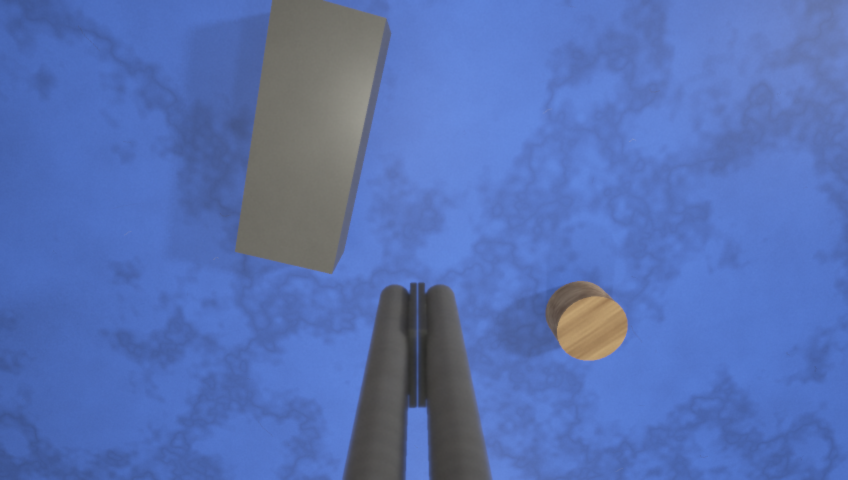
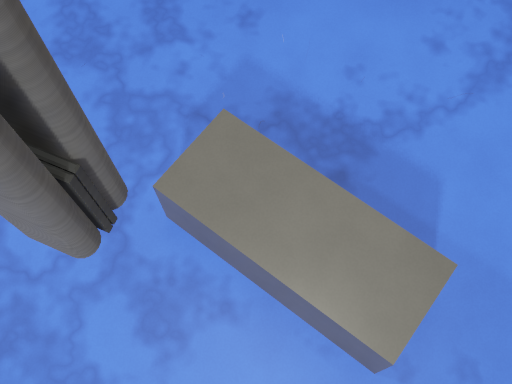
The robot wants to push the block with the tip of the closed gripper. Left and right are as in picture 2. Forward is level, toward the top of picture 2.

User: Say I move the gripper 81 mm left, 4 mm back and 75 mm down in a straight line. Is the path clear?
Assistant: Yes
